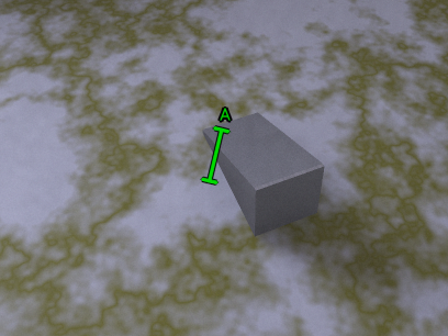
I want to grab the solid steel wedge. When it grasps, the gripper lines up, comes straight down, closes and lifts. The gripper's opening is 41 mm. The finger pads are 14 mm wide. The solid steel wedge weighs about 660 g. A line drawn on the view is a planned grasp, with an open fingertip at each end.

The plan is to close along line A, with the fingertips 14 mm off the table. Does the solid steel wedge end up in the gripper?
No.
